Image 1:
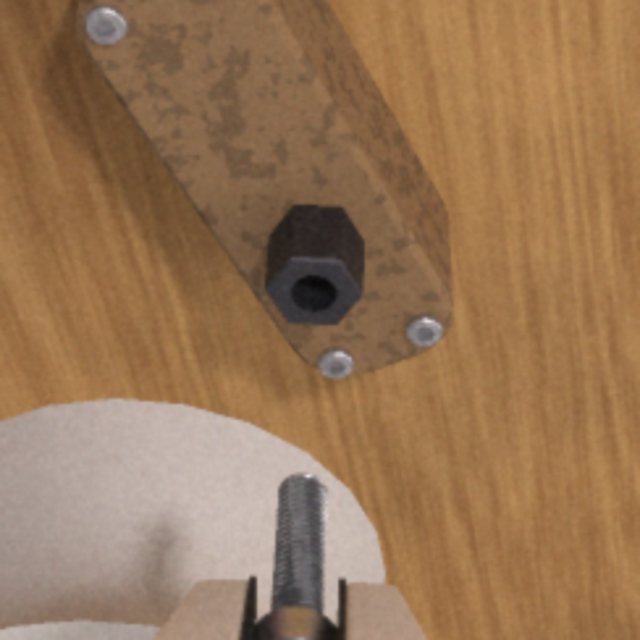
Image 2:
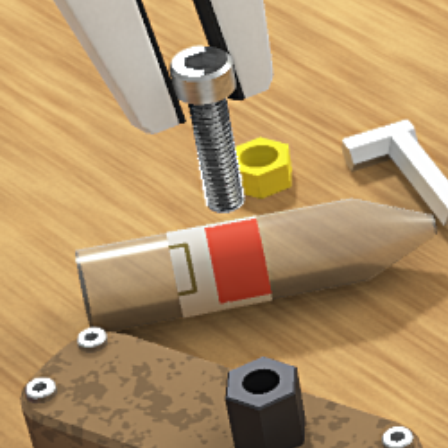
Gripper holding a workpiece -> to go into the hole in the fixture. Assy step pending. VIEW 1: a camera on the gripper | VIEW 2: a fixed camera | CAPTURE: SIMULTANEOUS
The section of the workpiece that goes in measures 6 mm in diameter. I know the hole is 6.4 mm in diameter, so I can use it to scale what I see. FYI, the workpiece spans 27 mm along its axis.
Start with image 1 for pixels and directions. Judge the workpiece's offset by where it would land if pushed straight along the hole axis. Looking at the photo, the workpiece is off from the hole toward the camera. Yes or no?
Yes
